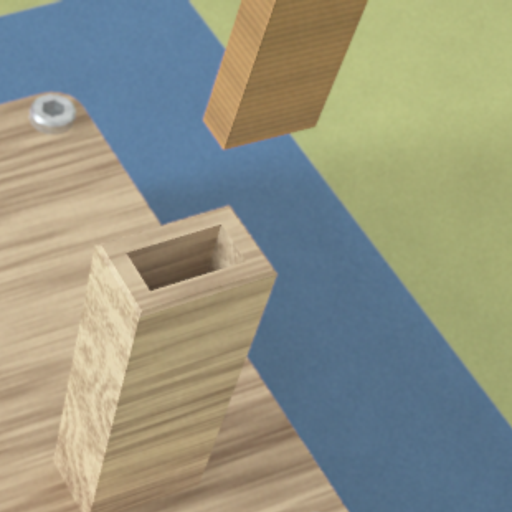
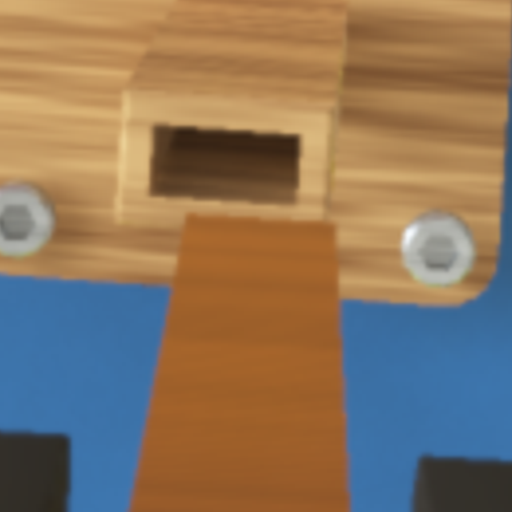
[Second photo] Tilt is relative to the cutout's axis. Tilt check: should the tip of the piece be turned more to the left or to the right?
right
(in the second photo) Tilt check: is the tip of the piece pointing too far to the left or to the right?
left
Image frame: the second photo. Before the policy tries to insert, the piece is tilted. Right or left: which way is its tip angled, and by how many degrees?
Left, 3 degrees
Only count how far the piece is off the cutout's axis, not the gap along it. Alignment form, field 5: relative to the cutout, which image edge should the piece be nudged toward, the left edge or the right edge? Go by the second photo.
Left edge
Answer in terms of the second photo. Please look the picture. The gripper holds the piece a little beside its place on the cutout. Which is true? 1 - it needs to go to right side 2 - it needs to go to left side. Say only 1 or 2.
2
